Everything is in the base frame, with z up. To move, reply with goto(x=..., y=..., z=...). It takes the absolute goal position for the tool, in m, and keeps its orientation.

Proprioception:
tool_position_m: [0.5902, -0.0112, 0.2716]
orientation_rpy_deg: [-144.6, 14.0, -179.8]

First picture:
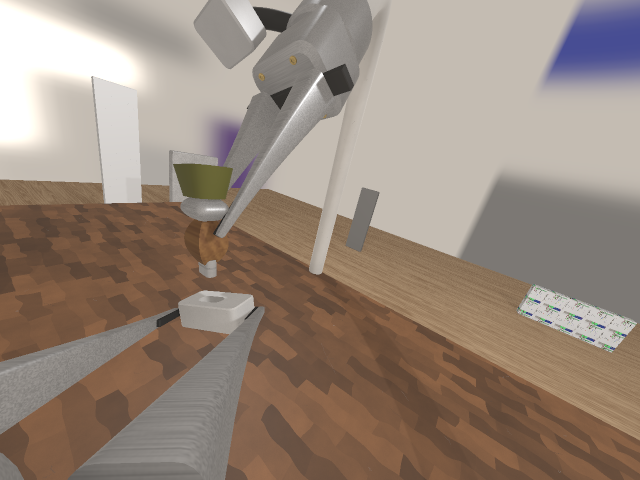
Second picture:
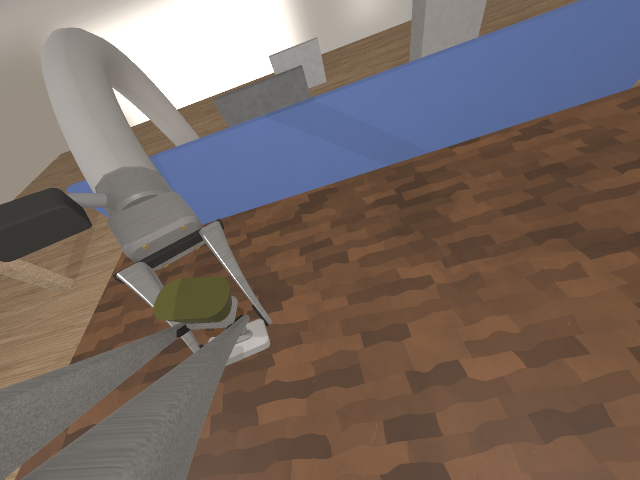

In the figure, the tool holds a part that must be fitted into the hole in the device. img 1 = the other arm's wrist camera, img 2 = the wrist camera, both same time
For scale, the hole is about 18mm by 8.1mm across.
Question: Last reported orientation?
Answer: [-144.6, 14.0, -179.8]
